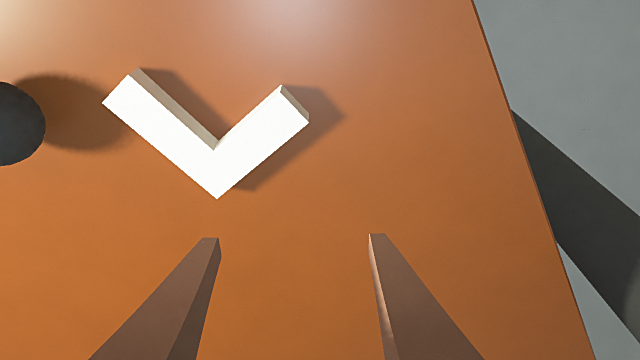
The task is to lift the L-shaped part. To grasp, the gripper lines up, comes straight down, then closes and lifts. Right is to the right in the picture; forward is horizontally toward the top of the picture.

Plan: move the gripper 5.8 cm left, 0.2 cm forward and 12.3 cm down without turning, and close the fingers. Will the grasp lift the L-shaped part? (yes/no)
no
